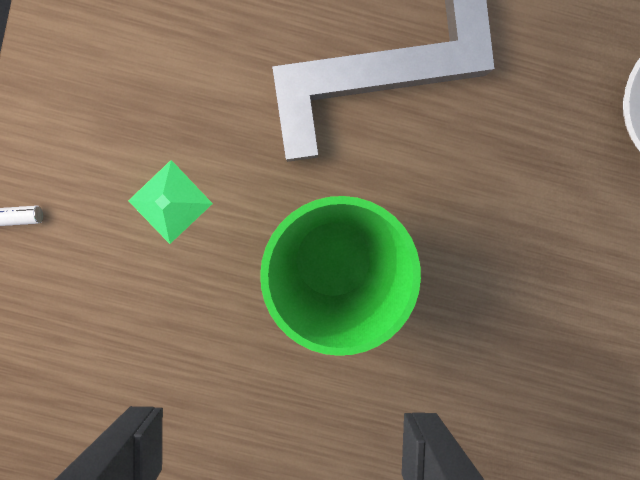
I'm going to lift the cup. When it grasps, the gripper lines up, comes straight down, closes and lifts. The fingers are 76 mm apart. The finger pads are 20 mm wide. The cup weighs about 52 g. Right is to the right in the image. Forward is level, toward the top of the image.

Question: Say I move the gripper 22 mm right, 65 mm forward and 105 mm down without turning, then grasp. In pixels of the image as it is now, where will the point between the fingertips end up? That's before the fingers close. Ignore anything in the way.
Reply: (336, 224)

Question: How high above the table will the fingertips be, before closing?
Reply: 41 mm

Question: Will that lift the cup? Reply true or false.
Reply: true

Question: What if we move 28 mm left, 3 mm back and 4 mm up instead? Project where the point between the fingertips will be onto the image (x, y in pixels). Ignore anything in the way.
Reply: (191, 455)

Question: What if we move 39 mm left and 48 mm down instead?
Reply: (194, 387)
